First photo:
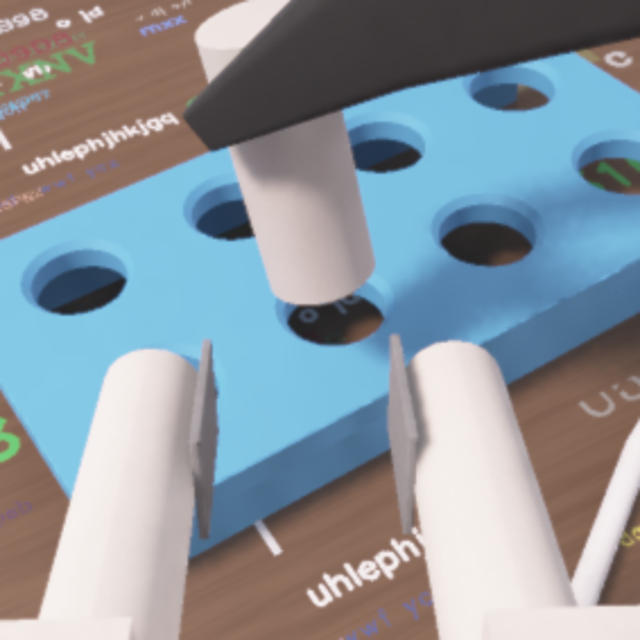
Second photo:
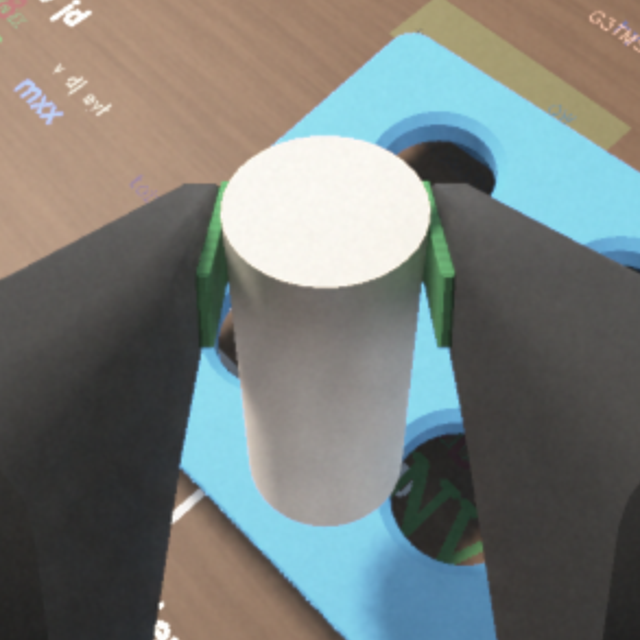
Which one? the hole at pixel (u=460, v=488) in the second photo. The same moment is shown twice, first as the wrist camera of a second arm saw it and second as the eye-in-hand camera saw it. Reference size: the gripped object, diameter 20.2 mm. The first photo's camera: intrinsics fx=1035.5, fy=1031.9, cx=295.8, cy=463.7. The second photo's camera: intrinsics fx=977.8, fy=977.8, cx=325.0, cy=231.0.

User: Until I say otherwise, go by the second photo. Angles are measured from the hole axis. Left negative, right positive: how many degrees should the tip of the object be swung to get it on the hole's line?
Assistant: 8°
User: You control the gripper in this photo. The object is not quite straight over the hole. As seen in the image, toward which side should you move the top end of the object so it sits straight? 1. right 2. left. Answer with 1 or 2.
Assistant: 2
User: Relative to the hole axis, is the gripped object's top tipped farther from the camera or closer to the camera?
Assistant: farther
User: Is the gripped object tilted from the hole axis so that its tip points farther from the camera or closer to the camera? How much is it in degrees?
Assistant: 11° closer
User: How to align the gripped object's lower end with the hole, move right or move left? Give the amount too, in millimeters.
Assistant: 18.3 mm right
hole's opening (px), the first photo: (334, 303)
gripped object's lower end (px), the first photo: (323, 276)
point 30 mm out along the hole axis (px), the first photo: (329, 190)
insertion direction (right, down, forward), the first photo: [0.06, 0.61, 0.79]
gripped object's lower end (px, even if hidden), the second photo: (325, 459)
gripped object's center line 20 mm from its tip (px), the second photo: (325, 374)
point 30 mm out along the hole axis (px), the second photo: (461, 422)
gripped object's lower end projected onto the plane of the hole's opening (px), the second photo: (343, 506)
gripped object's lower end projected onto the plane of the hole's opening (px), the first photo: (328, 364)
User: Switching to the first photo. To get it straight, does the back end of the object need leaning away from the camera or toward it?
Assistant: Toward the camera
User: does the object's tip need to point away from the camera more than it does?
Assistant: yes
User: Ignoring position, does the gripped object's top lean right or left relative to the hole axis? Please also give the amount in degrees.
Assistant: 10° left
